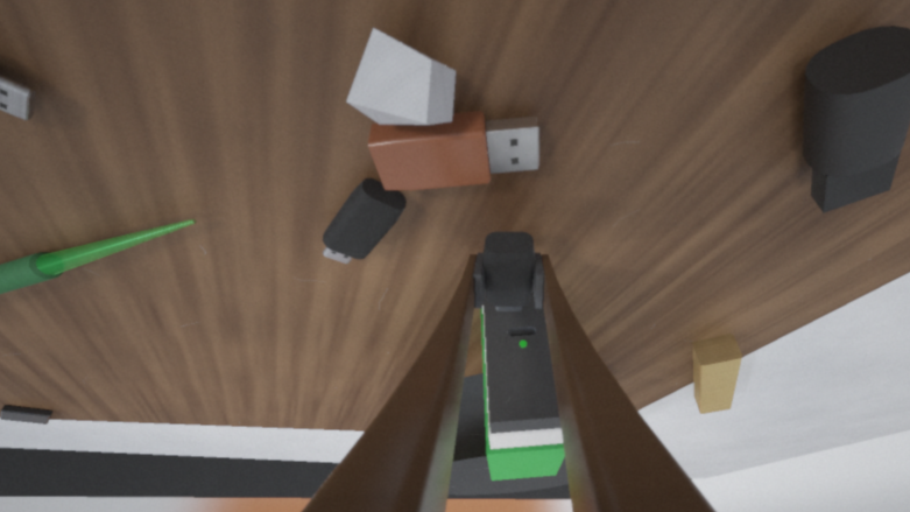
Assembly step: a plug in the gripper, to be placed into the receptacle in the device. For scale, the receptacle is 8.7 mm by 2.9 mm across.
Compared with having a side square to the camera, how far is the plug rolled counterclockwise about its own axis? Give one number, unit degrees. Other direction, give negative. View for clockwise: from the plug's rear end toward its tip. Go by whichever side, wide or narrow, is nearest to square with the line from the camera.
0
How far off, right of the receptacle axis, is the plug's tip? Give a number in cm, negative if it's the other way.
-0.42
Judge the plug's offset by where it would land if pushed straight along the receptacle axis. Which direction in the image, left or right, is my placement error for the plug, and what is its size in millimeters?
Left, 4.2 mm
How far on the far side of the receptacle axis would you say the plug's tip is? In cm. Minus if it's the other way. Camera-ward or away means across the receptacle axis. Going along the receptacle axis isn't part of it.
0.74
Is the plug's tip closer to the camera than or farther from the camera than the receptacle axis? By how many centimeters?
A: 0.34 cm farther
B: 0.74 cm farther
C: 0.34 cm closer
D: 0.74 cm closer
B
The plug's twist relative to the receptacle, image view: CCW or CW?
CW
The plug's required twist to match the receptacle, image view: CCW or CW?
CCW
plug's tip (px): [508, 308]
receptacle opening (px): [521, 331]
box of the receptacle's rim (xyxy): [507, 326, 535, 336]
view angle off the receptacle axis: 28°
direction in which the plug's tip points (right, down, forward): [0.00, 0.58, 0.81]
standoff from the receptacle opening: 0.11 cm
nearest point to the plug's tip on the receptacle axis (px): [521, 329]
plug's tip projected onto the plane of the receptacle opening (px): [508, 309]
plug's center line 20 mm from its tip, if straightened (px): [508, 270]
